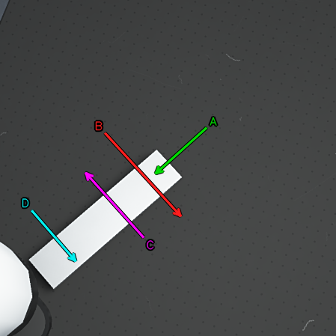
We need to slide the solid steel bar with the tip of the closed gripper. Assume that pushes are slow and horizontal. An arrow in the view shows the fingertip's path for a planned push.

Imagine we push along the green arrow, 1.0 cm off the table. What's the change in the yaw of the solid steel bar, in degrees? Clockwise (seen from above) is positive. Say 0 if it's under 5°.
0
